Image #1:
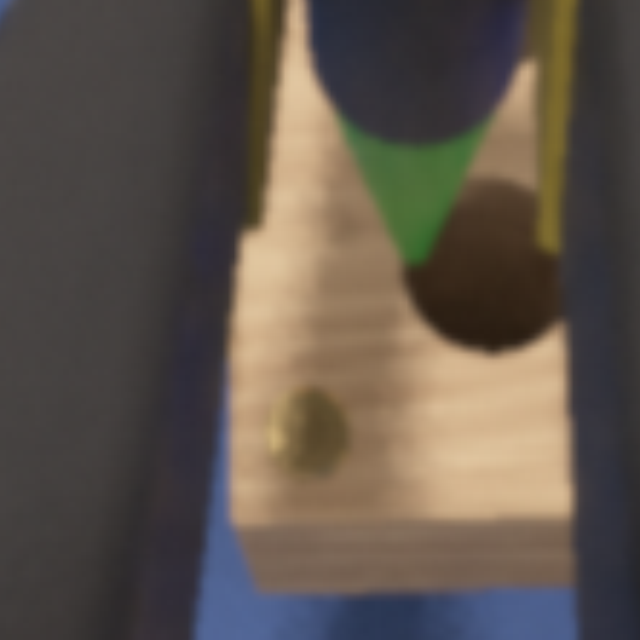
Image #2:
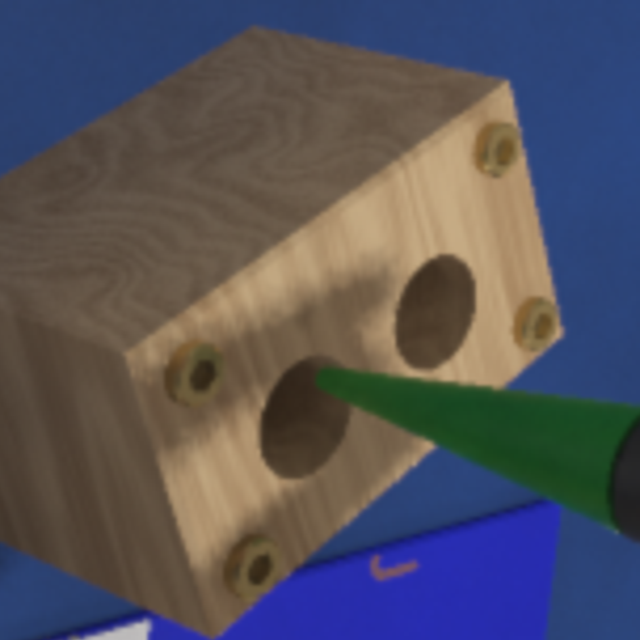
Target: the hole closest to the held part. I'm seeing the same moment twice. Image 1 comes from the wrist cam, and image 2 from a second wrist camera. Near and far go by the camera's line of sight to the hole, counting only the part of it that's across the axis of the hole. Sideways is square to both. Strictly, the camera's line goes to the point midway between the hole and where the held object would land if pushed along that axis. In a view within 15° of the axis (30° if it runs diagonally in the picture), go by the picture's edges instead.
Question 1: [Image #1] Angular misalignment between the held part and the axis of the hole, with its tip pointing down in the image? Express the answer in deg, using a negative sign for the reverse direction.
2

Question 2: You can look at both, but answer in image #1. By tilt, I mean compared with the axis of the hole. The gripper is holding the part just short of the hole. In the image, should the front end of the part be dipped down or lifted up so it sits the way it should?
up

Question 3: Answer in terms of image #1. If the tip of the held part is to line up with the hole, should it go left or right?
right
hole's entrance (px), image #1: [488, 264]
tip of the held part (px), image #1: [412, 246]
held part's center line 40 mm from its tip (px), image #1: [413, 49]
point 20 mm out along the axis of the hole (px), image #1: [501, 191]
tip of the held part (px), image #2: [324, 377]
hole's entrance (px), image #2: [306, 417]
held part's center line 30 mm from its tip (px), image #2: [556, 446]
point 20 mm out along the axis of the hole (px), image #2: [449, 468]
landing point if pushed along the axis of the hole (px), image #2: [298, 369]
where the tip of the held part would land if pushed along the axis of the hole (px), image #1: [411, 258]
